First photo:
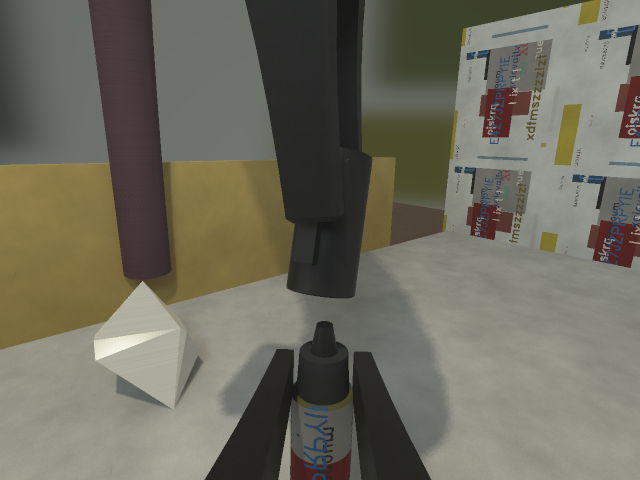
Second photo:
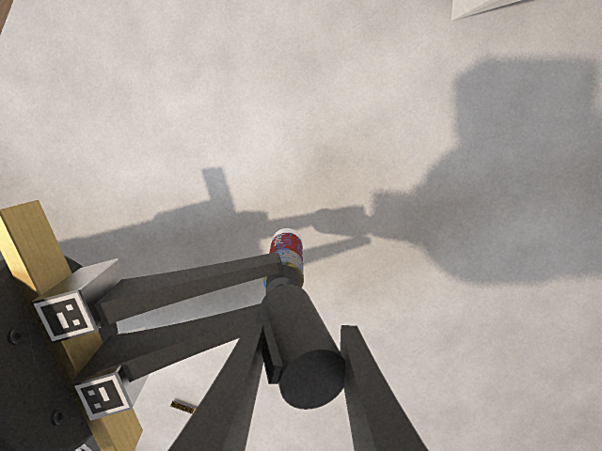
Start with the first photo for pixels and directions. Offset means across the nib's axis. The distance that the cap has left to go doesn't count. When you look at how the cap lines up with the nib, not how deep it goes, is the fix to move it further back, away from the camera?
No
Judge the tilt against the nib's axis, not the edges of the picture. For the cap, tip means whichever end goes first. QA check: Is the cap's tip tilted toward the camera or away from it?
The tip is tilted 12.7° toward the camera.
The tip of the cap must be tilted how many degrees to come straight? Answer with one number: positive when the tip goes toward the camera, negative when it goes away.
-12.7°
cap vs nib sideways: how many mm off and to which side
1.4 mm, left
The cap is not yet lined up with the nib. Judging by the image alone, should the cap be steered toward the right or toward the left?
Toward the right
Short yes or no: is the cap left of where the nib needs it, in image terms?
Yes
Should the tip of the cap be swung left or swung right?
It should be swung right.
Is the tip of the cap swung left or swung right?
It's swung left.
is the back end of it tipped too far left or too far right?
right
